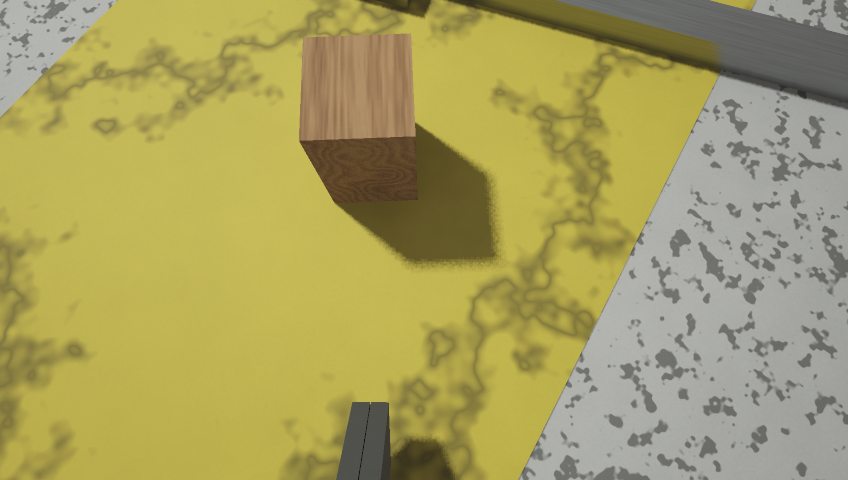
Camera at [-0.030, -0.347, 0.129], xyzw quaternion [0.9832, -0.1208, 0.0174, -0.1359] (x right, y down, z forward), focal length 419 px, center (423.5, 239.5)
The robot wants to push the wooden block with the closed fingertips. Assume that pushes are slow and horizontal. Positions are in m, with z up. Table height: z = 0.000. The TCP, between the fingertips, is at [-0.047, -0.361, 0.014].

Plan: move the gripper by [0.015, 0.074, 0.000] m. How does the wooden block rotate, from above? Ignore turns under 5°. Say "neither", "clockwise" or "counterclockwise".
neither
